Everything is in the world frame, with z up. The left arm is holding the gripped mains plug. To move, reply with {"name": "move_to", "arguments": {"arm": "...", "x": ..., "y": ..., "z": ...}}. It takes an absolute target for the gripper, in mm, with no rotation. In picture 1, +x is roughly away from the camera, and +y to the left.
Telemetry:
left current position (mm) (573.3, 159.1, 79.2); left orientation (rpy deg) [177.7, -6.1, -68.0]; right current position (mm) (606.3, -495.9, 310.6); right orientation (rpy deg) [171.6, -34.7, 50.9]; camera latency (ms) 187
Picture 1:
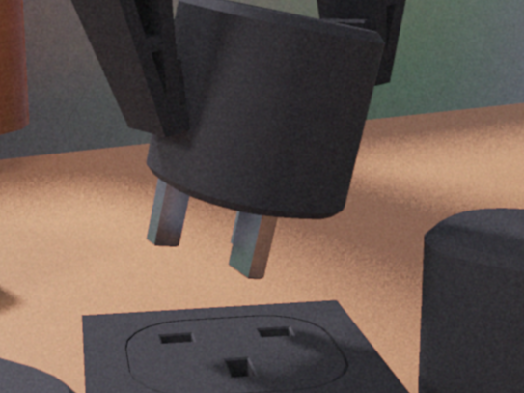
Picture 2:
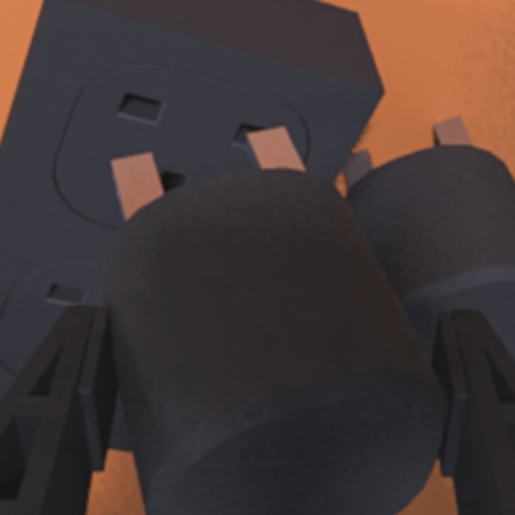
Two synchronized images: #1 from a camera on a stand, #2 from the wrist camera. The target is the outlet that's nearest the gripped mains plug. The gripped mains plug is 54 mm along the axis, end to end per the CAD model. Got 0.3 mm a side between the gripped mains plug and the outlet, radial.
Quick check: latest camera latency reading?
187 ms
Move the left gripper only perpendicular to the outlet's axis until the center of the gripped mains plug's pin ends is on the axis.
{"name": "move_to", "arguments": {"arm": "left", "x": 564.9, "y": 159.1, "z": 79.2}}
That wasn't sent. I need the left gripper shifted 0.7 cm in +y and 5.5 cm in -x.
{"name": "move_to", "arguments": {"arm": "left", "x": 518.3, "y": 166.1, "z": 79.2}}
